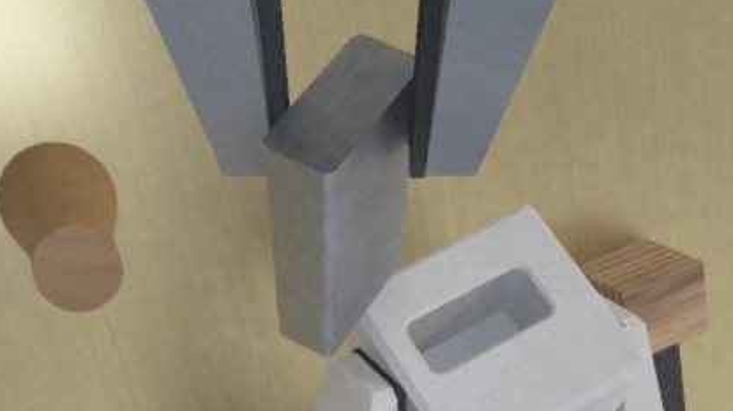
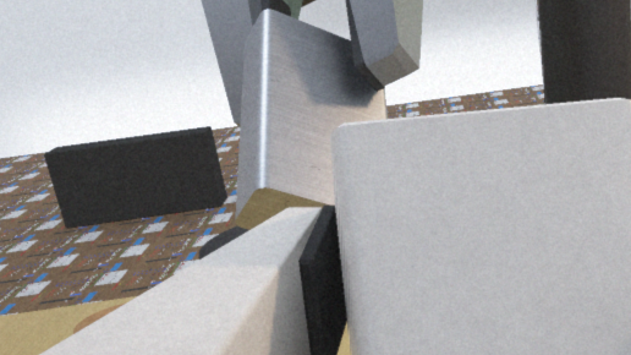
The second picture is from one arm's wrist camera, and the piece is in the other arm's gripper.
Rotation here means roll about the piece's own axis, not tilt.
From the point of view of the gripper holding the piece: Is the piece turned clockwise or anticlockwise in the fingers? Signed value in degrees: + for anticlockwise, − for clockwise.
-31

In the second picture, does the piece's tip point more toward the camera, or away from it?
toward

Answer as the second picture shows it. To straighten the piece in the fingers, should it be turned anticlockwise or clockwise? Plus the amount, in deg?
clockwise, 31°

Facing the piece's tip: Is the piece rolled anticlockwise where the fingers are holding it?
yes

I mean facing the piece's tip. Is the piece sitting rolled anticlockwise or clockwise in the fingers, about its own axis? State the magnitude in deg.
anticlockwise, 31°
